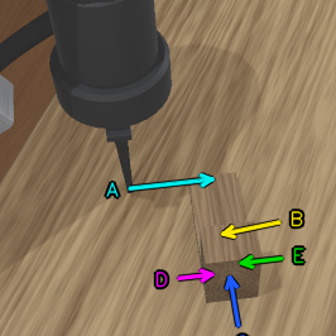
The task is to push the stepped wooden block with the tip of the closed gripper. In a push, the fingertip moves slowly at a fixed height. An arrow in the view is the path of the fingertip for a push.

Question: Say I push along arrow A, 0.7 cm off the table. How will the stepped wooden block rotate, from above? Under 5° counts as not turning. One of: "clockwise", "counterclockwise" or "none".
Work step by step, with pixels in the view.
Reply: The push goes from [130, 188] to [211, 179].
In the view, it goes mostly right.
The center of mass is at [226, 248]. Projected to the push's height, it's at [225, 257].
The push's line passes above the center of mass.
Pushing right, above the center of mass, turns it clockwise.
Answer: clockwise
